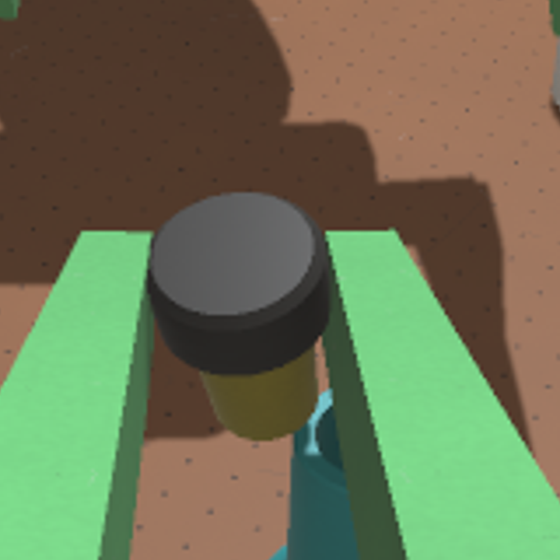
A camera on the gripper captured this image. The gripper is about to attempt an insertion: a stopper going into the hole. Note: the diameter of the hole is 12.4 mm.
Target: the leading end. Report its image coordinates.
[266, 397]
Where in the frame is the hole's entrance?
[375, 434]
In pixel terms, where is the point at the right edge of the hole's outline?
[435, 436]
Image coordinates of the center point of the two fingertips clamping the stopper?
[238, 284]
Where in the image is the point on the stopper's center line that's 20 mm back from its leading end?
[238, 277]
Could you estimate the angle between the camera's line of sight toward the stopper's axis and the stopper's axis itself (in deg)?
35.0°
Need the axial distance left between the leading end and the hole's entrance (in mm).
3 mm
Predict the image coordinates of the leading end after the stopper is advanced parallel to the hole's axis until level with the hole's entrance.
[265, 417]
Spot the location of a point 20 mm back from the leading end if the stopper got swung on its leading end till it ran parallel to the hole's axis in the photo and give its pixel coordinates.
[269, 251]
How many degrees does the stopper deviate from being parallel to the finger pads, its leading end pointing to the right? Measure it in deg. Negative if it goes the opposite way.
8.7
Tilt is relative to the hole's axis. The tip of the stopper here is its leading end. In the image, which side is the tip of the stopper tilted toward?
Right
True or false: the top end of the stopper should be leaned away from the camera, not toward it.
True
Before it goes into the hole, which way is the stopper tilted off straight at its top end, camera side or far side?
Camera side
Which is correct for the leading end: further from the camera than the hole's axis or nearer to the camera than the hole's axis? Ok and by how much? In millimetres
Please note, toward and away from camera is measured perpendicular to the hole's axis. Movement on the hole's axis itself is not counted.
Further, 2 mm
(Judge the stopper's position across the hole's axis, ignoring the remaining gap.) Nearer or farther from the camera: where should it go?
nearer
